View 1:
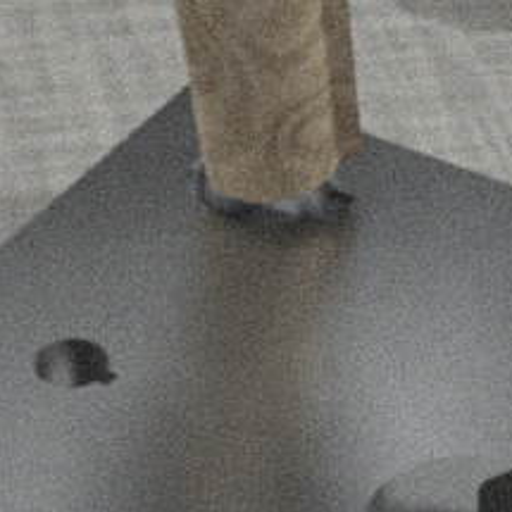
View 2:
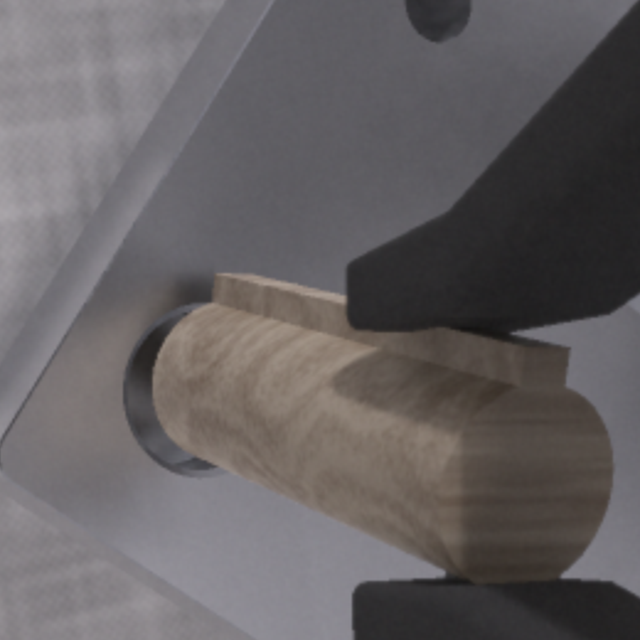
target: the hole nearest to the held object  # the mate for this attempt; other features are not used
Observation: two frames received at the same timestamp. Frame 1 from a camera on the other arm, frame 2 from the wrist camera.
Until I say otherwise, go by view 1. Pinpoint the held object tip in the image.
(272, 157)
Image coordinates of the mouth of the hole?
(262, 178)
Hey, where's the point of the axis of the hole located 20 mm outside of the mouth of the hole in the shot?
(264, 54)
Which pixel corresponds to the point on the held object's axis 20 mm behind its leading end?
(254, 36)
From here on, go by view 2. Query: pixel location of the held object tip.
(224, 380)
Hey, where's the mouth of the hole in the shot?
(204, 391)
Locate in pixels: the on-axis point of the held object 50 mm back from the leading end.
(468, 468)
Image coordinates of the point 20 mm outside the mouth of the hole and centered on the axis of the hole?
(275, 396)
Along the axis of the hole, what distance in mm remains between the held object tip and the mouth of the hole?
4.2 mm
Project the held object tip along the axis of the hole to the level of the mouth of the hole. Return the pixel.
(210, 380)
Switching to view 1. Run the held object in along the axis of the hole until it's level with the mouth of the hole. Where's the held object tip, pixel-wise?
(271, 182)
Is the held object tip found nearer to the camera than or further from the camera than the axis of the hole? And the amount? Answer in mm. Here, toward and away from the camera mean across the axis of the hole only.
nearer, 0.8 mm
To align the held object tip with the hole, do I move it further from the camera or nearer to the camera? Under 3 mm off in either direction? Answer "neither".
neither
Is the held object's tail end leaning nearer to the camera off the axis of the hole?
yes
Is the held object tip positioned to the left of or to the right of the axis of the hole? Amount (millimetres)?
right, 1.4 mm
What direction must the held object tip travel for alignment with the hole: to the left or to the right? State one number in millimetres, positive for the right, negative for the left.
-1.4
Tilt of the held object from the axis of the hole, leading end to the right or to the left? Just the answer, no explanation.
right
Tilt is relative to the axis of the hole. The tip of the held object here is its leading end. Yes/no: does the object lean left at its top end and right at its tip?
yes
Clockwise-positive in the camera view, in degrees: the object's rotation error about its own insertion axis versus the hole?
-33°
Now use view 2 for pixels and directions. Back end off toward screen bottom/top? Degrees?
Toward screen bottom, 8°
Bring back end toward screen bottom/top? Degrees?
Toward screen top, 8°
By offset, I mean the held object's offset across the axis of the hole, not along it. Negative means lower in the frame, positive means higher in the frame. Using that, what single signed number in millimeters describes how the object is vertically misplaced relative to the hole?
+1.4 mm
